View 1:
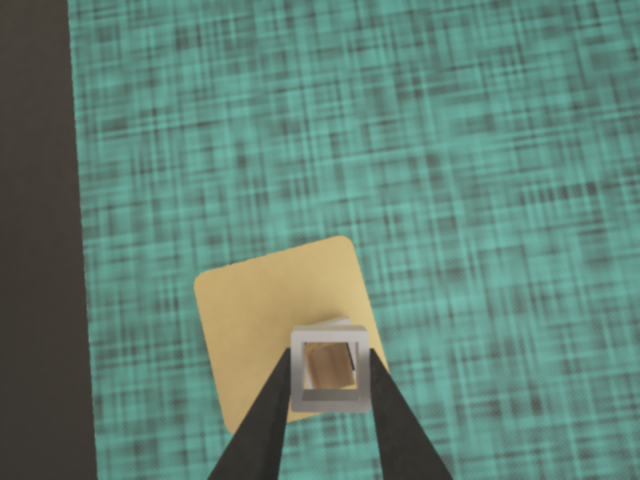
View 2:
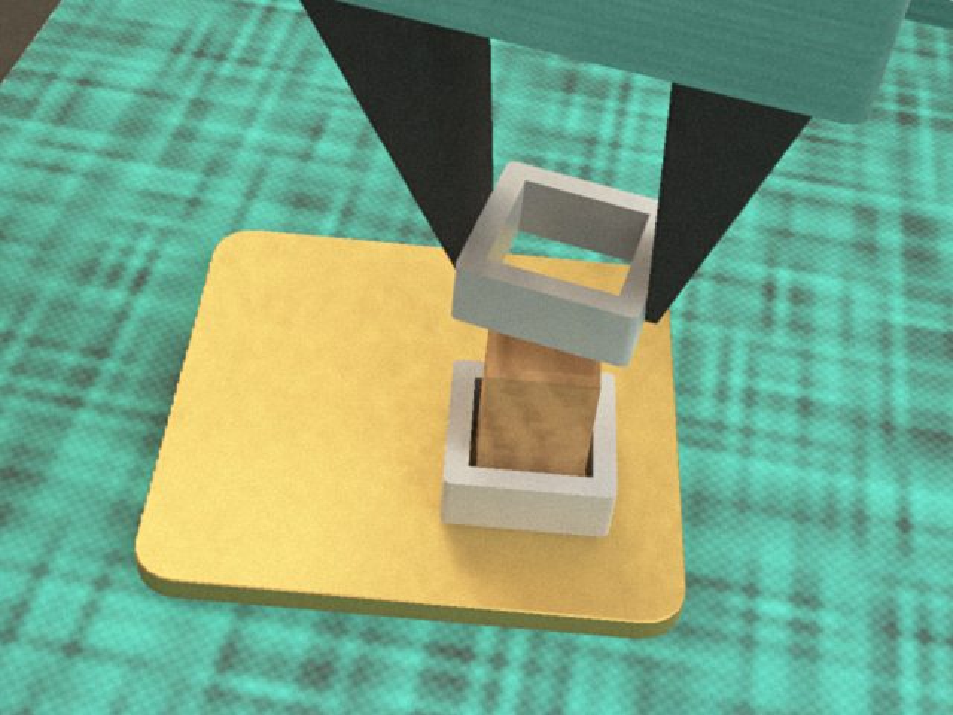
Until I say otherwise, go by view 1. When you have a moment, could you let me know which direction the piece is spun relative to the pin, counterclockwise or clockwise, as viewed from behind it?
Clockwise

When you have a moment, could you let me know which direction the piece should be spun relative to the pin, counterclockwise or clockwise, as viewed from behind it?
Counterclockwise

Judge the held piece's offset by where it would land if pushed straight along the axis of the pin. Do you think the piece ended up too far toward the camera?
Yes

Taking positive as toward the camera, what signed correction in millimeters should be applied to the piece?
-6 mm
